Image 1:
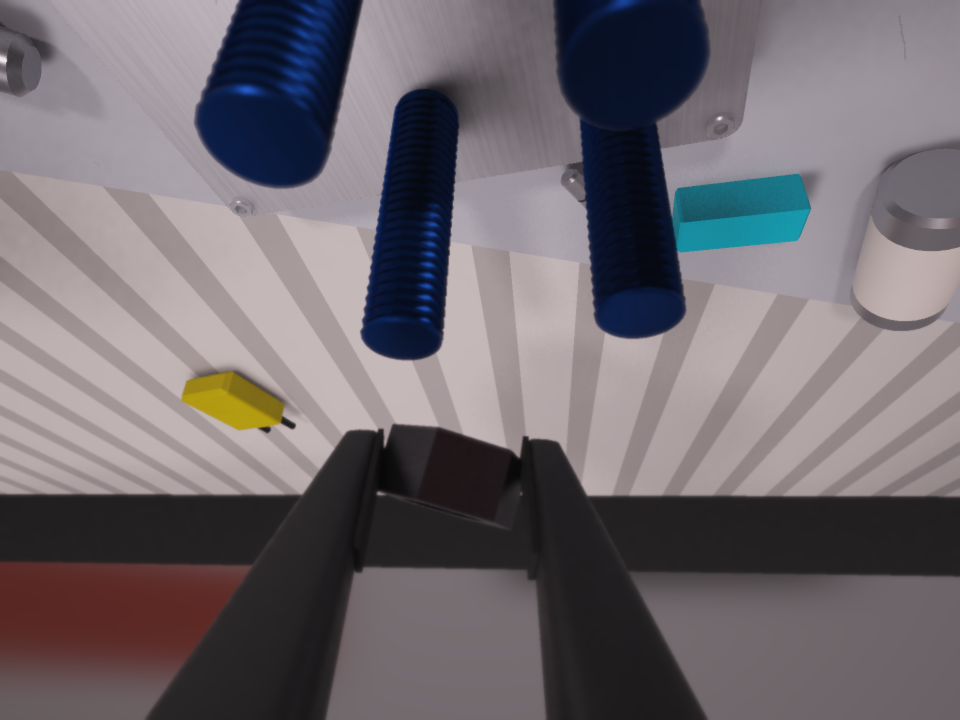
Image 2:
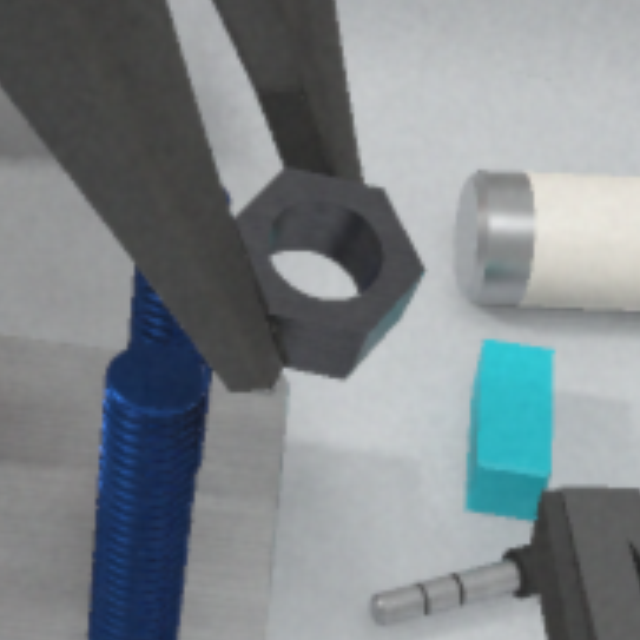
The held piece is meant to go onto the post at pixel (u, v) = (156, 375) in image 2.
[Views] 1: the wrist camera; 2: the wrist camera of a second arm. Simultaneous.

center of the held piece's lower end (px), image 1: [461, 444]

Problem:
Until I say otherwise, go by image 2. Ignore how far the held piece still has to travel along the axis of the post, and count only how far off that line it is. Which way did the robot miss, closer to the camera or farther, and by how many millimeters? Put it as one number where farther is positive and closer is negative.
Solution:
+6.6 mm

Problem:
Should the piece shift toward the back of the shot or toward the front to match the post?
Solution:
Toward the front
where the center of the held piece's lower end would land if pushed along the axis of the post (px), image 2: [294, 362]
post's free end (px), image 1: [401, 342]
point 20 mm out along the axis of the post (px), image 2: [165, 276]

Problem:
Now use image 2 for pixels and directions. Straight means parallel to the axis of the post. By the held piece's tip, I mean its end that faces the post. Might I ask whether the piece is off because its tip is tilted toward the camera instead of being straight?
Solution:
No

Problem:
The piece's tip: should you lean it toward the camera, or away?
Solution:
toward
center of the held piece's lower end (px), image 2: [304, 298]

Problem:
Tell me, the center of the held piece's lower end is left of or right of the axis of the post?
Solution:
right

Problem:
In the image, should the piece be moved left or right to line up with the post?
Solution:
Left
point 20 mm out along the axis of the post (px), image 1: [390, 441]
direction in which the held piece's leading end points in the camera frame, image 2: [-0.14, 0.50, 0.85]
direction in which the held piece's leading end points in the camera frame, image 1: [0.26, -0.92, 0.29]
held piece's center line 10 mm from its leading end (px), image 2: [319, 262]
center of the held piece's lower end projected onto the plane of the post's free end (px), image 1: [464, 386]
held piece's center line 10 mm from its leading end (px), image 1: [447, 492]

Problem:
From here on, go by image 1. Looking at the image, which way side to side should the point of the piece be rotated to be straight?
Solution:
Left

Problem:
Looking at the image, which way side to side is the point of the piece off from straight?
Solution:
Right
